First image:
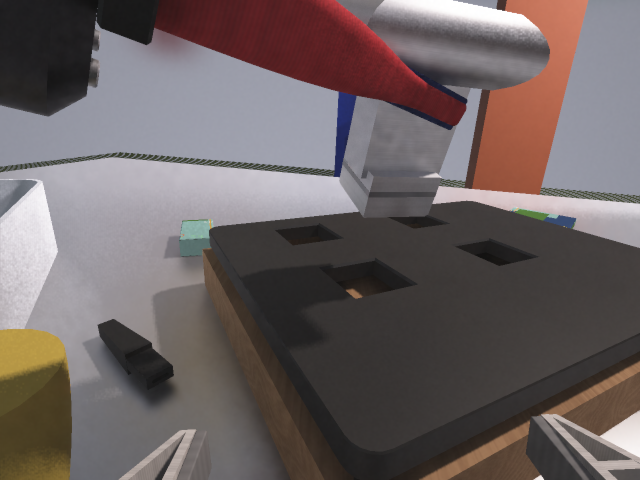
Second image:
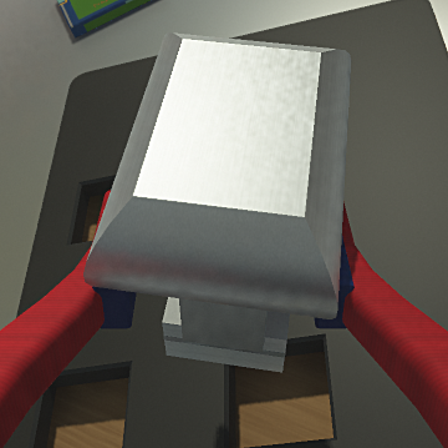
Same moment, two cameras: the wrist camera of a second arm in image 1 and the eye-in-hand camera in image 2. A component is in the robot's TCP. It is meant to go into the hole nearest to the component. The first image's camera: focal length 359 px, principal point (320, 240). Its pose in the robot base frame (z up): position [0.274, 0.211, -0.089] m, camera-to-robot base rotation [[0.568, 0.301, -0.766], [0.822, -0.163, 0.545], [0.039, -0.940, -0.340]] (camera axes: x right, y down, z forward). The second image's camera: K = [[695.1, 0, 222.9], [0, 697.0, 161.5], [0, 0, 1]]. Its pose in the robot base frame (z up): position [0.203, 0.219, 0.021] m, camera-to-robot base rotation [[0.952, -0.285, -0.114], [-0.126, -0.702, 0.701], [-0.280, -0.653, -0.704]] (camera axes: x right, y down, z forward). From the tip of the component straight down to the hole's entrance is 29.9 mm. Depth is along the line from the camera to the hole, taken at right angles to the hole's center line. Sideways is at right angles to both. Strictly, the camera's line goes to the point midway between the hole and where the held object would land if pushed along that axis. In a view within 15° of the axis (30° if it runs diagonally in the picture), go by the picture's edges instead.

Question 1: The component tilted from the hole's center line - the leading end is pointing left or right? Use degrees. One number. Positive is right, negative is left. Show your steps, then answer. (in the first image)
Leading end at (380, 199)
50 mm back along its center line: (421, 59)
If it were straight, that would be at (395, 57)
The difference has a component of 24.6 px right
At about 3.12 px/mm, that's 24.6 / 3.12 = 7.9 mm
Its rear end leans asin(7.9 / 50) = 9° that way, so its leading end points left
=> -9

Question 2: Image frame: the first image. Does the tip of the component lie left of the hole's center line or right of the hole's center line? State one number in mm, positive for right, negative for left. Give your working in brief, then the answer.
Leading end at (380, 199), hole at (366, 275)
Gap along the axis ≈ 29.9 mm
Pushed straight in, it lands at (374, 269)
Its miss has a component of 6.8 px right
Scale that way ≈ 2.46 px/mm
Offset = 6.8 / 2.46 = 2.8 mm
=> 2.8

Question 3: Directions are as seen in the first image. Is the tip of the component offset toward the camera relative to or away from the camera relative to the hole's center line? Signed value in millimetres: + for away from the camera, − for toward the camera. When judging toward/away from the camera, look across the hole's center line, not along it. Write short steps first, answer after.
The first image: leading end at (380, 199), hole at (366, 275)
The second image: leading end at (232, 315), hole at (276, 390)
Let g be the gap along the axis, d the offset away from the first image's camera, and s the offset to the right in the first image
s ≈ 2.8 mm
In the first image it looks 29.8 mm out along the axis: 0.91 g + 0.42 d = 29.8
In the second image it looks 19.9 mm out along the axis: 0.46 g + 0.78 d + 0.44 s = 19.9
Solving: g = 29.8 mm, d = 6.3 mm
=> 6.3

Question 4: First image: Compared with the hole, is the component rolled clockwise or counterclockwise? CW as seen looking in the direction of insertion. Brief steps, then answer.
Across its leading end, its midline runs from (351, 200) to (408, 199)
Matched to the hole, that would run from (353, 202) to (406, 197)
So it's rolled about 9° clockwise
=> Clockwise

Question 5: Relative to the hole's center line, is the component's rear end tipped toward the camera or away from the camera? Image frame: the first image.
Toward

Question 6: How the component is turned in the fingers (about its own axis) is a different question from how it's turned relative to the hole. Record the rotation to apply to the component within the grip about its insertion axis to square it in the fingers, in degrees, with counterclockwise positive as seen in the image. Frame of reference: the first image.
+9°
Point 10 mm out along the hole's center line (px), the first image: (368, 252)
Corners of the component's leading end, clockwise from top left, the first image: (340, 184), (395, 185), (424, 216), (363, 217)
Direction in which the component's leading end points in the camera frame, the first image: [-0.15, 0.81, 0.56]
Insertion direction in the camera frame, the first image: [-0.04, 0.94, 0.34]
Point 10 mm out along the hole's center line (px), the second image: (267, 373)
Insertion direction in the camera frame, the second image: [0.28, 0.65, 0.70]
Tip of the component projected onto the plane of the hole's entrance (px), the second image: (262, 370)

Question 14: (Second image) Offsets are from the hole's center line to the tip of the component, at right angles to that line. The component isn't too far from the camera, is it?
Yes, it is.

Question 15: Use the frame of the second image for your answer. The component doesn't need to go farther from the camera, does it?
No, it doesn't.
